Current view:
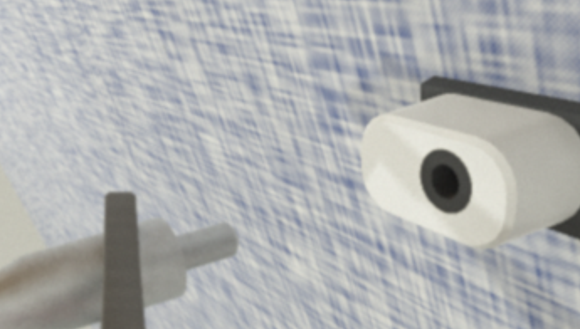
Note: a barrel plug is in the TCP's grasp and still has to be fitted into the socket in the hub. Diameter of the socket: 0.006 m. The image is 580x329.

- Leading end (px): (232, 237)
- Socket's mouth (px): (445, 181)
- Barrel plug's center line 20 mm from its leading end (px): (112, 273)
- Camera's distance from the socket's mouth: 13.5 cm
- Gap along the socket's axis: 37.8 mm
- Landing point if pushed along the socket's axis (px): (432, 168)
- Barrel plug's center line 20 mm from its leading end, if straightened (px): (114, 279)
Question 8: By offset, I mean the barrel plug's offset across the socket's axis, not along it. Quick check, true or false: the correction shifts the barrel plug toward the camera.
True
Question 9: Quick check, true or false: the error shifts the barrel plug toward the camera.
False
